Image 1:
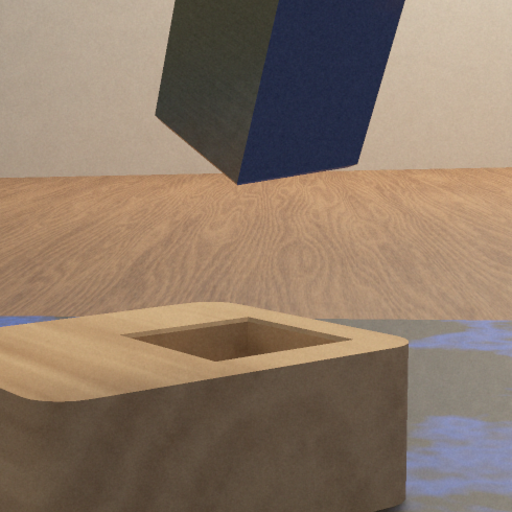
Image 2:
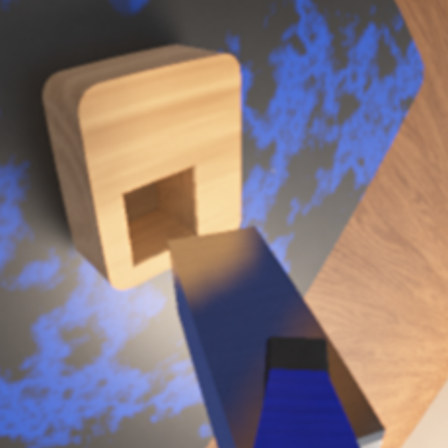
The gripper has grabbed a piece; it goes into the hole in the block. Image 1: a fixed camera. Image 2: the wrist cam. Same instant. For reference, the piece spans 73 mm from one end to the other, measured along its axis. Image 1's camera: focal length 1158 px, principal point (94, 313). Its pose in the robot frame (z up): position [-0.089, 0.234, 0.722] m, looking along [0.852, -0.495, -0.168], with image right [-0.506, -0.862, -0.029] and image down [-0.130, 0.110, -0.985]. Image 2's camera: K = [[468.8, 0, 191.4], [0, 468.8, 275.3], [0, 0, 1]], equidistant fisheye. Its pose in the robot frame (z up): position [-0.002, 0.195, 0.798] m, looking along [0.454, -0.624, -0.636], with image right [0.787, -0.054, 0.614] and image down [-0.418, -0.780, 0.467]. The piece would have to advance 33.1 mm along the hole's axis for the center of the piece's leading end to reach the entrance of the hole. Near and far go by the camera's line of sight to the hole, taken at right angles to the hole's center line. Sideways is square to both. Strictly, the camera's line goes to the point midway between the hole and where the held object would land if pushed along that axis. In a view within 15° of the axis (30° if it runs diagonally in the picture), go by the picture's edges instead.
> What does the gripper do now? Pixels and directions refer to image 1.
Swing the piece's back end 12° left and 24° farther from the camera, pivoting on its tip. Shift the piece 3.6 mm left and 4.7 mm farther from the camera. Then slide it straight in.
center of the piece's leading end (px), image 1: (253, 144)
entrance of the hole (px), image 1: (233, 337)
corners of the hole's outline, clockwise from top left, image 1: (124, 334), (247, 317), (348, 339), (216, 360)
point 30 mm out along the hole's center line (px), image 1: (232, 162)
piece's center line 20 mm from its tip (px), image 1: (280, 28)
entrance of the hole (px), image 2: (163, 216)
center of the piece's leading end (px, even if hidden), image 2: (213, 268)
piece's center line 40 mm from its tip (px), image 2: (257, 366)
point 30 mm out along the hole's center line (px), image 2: (222, 255)
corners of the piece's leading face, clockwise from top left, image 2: (171, 241), (250, 227), (251, 292), (179, 306)
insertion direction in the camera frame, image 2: [-0.61, -0.47, 0.64]
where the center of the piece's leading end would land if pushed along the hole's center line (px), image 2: (148, 222)
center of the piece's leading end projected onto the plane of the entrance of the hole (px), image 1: (254, 342)
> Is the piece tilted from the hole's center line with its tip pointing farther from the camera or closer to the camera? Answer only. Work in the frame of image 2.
farther
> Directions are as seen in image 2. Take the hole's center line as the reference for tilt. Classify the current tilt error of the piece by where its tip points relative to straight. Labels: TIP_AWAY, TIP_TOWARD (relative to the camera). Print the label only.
TIP_AWAY
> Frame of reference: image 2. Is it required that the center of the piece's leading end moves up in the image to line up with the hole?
yes
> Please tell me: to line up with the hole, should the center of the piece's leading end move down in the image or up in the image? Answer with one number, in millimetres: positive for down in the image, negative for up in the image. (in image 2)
-4.5
